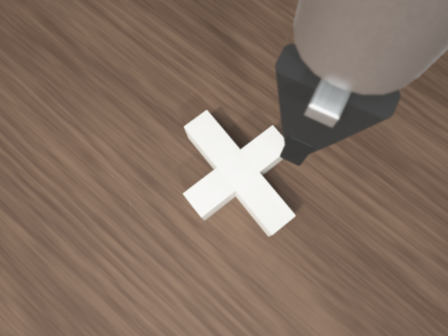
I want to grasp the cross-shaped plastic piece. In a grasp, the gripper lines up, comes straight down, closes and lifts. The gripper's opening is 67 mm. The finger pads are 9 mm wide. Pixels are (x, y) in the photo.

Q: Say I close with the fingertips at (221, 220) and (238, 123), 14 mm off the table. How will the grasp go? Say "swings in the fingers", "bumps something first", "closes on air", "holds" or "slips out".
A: holds
